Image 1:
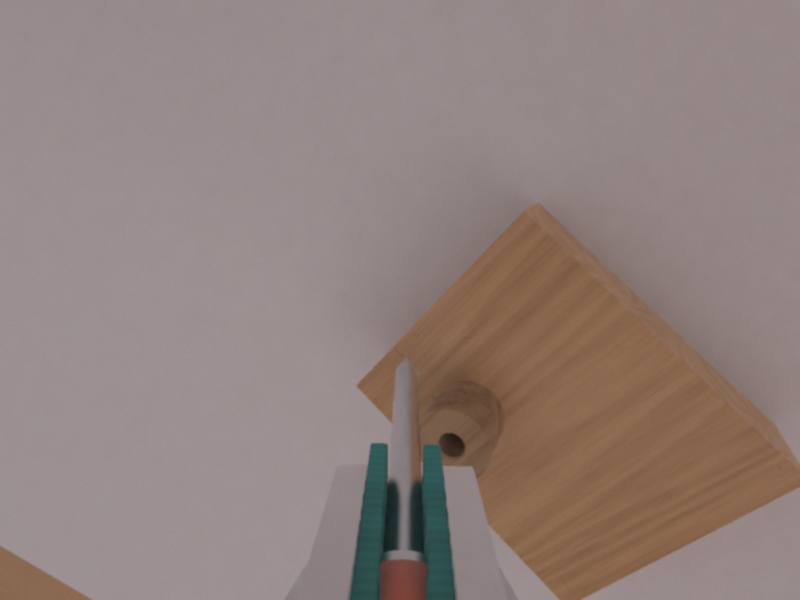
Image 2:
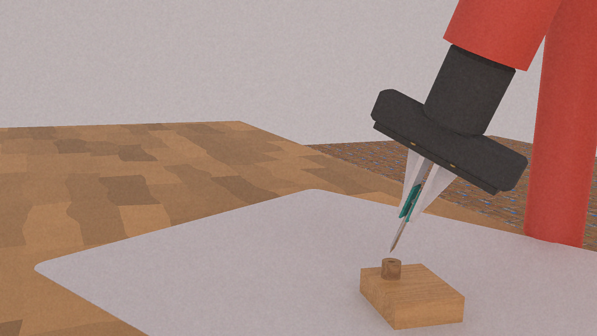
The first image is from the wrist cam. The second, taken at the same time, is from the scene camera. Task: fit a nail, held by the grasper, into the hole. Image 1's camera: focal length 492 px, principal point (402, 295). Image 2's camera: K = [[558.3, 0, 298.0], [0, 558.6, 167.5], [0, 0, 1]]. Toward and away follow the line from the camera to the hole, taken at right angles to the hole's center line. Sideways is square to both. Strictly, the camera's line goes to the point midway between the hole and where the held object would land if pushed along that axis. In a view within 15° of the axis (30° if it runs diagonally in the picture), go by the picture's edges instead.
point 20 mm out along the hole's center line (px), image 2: (393, 237)
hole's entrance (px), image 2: (391, 261)
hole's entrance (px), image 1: (451, 446)

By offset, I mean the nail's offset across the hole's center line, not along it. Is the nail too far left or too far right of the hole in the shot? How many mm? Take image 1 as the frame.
Left, 16 mm

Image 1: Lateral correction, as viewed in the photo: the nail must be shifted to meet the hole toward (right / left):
Right
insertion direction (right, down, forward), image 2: [-0.03, 0.98, 0.21]
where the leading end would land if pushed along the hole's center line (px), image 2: (389, 252)
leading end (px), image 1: (407, 359)
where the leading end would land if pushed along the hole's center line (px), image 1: (407, 358)
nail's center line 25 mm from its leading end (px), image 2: (401, 228)
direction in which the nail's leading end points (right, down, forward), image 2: [-0.31, 0.85, 0.42]

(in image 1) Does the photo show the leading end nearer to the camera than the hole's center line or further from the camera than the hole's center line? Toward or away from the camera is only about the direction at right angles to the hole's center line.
nearer

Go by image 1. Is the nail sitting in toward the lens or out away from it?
in
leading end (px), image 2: (389, 252)
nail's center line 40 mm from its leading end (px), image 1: (404, 510)

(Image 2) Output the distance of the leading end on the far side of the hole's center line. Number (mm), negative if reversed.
19

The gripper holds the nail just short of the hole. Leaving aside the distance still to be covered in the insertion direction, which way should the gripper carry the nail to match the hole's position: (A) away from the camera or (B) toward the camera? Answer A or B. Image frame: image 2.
B
